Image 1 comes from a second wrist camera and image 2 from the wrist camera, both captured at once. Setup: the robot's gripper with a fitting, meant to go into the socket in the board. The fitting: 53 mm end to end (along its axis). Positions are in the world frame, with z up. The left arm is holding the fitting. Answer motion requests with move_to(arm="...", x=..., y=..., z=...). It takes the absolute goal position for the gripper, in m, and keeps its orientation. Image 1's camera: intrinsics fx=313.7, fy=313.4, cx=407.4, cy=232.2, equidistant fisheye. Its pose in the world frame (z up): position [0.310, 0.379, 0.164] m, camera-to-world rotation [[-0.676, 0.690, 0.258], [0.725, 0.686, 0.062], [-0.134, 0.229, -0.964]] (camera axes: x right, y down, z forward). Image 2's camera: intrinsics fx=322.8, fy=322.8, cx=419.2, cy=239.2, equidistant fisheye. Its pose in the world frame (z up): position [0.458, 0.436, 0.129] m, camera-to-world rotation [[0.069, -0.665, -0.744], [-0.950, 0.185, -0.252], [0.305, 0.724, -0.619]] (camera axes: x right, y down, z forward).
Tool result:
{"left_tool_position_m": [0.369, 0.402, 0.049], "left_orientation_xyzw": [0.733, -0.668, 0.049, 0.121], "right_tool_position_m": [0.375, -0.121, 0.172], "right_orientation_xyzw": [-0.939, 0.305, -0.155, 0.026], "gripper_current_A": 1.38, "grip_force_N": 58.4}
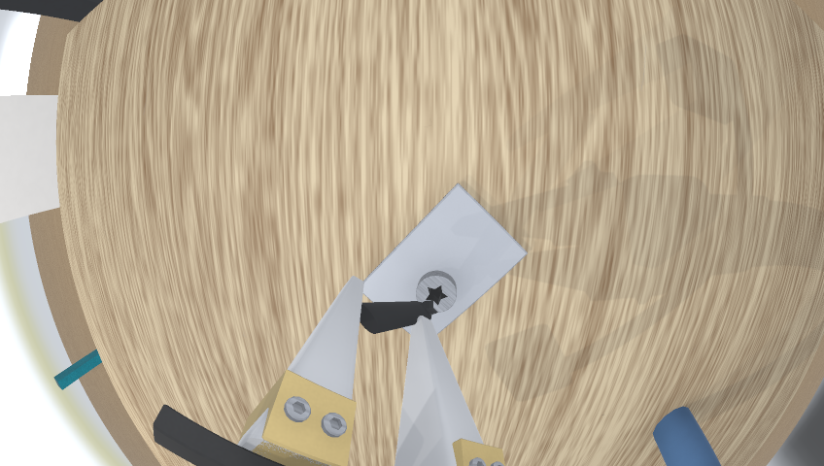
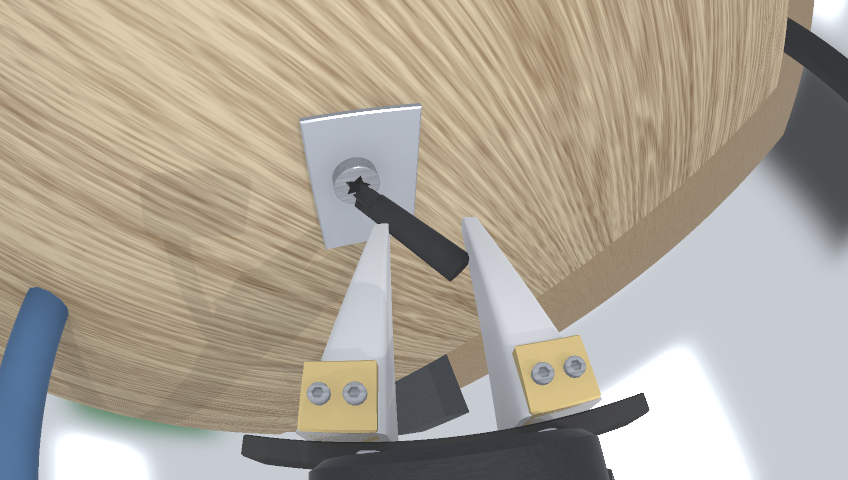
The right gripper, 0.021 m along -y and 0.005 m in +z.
move_to(arm="right", x=0.375, y=-0.142, z=0.177)
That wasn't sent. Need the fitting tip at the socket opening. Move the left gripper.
move_to(arm="left", x=0.365, y=0.402, z=0.037)
